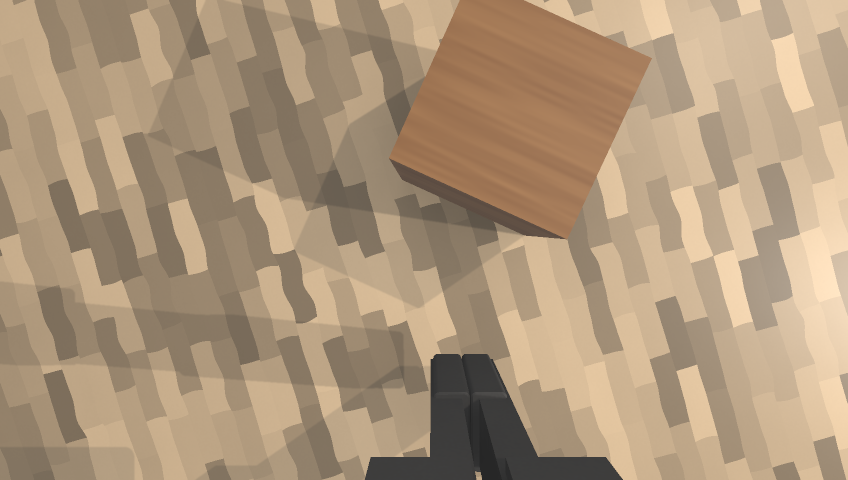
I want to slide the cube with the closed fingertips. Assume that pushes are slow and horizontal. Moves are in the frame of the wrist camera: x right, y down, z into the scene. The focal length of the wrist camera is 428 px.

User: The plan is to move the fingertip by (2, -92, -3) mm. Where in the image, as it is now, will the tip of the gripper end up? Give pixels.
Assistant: (466, 119)

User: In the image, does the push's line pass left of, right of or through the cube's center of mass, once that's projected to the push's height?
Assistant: Left of it

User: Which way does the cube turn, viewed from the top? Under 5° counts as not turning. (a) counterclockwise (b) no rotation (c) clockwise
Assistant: c
